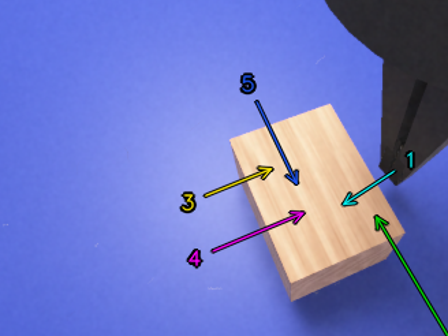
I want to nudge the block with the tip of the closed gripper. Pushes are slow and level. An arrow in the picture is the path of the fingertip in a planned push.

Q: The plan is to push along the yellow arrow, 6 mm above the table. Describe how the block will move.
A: It slides, and turns clockwise by about 25° (seen from above).

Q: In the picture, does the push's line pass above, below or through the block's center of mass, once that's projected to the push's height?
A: Above it

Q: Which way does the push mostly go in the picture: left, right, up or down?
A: right

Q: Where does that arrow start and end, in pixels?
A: From (205, 195) to (271, 169)
